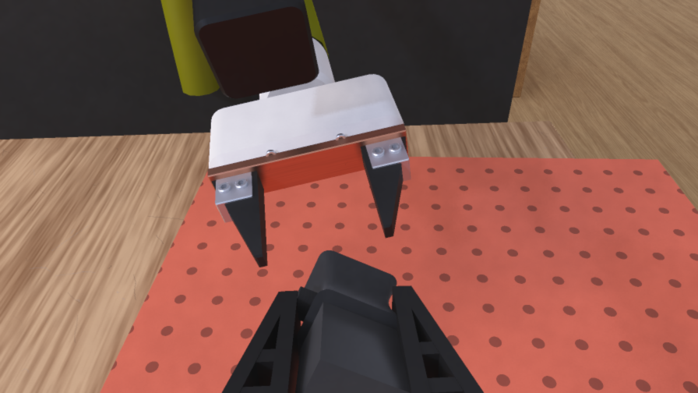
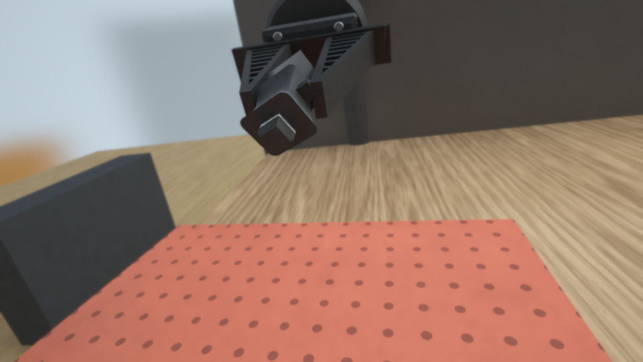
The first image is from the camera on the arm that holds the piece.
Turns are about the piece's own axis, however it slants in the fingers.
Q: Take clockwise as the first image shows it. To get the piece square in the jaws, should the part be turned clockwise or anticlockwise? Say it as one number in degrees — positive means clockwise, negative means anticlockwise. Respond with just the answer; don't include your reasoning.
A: -26
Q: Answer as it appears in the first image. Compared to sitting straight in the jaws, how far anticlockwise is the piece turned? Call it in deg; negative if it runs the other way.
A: -26
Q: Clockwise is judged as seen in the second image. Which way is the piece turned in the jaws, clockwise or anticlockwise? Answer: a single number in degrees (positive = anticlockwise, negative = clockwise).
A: 26
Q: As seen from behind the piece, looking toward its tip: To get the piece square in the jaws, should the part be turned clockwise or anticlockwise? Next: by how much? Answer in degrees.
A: 26° anticlockwise
